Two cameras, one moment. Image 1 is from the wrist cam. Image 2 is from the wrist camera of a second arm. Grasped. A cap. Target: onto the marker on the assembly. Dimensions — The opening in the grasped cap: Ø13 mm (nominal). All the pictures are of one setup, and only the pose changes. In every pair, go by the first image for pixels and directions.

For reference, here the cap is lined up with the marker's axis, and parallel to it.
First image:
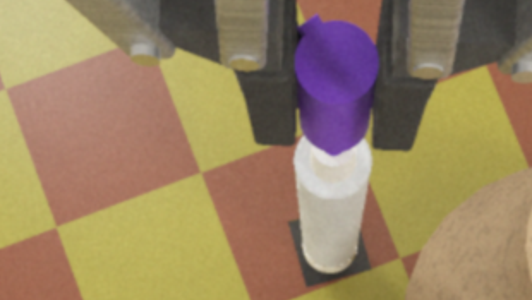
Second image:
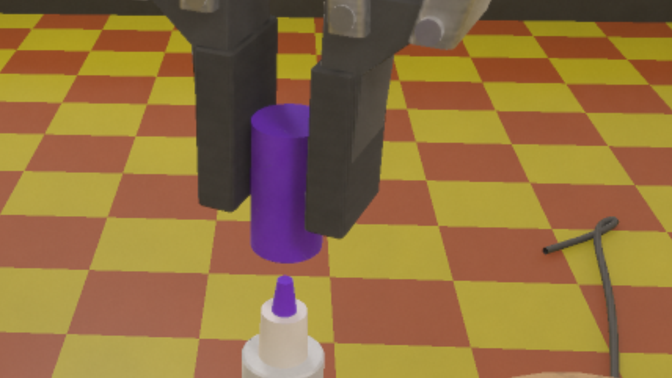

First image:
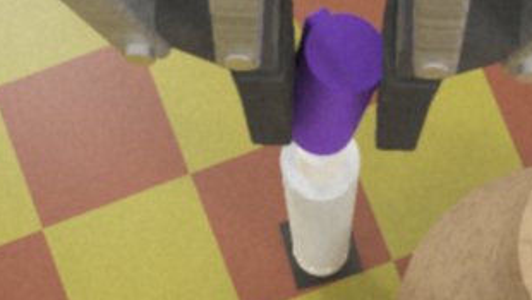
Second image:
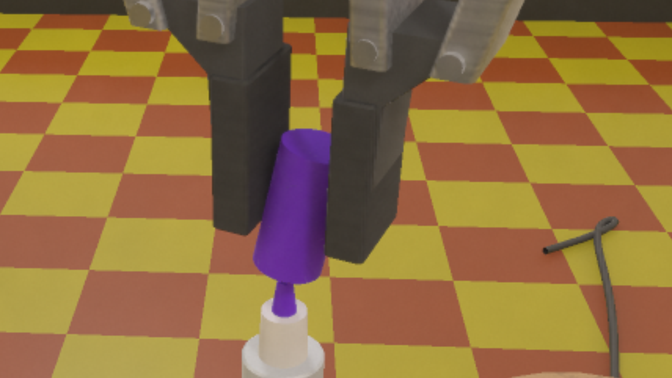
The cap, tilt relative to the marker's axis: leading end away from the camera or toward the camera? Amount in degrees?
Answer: Toward, 6°
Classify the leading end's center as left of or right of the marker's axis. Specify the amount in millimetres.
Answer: Right, 0.1 mm
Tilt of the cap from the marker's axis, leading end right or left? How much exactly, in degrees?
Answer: Left, 10°

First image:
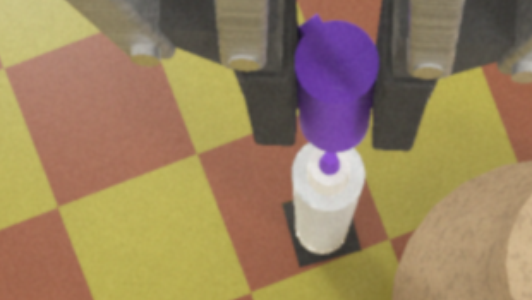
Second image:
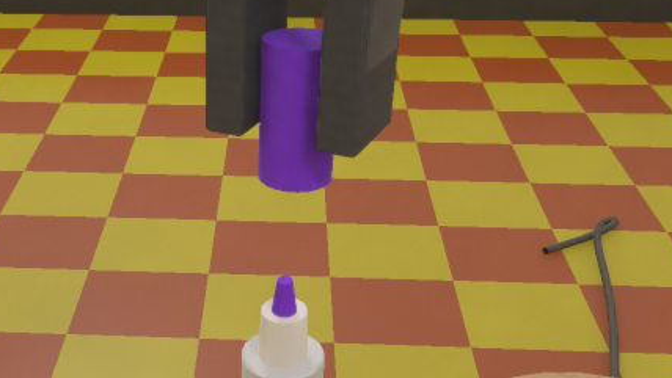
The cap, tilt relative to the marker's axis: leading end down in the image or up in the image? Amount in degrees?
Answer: Down, 5°
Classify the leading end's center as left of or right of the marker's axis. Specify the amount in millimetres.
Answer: Right, 0.3 mm
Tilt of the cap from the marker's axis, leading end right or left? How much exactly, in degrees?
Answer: Right, 1°
